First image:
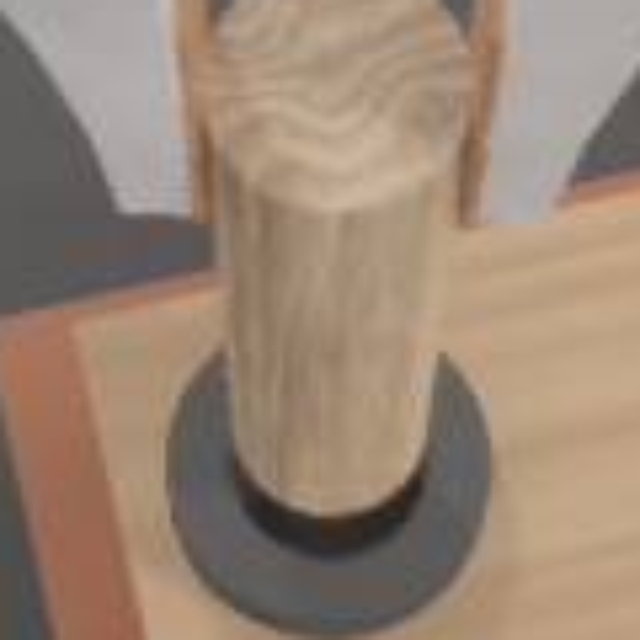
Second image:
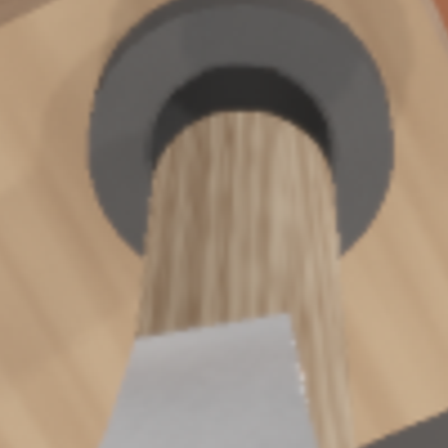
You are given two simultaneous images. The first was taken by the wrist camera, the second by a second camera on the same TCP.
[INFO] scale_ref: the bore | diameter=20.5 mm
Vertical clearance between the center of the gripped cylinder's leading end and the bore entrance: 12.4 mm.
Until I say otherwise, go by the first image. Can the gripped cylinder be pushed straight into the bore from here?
Yes. It's lined up and straight, so push it straight in.

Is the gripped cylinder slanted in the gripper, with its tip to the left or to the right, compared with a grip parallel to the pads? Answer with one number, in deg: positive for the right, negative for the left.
0

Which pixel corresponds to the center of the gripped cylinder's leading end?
(329, 422)

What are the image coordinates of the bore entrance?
(328, 462)

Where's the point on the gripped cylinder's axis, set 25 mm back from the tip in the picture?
(331, 334)

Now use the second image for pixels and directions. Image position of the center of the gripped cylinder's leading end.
(242, 196)

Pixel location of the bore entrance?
(240, 153)

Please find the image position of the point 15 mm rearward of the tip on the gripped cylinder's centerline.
(241, 254)

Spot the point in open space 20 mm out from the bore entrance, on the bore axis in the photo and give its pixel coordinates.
(239, 224)

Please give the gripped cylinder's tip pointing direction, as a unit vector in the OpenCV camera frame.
[-0.01, -0.43, 0.90]

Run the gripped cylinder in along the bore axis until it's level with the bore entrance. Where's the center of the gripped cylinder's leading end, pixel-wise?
(243, 152)

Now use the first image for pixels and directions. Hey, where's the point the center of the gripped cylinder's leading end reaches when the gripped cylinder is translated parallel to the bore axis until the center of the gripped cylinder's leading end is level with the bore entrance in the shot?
(328, 459)
